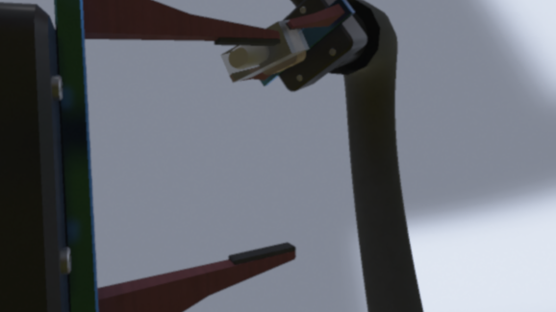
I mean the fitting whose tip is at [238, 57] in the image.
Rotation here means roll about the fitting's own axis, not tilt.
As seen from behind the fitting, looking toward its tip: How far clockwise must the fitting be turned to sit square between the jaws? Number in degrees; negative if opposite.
13
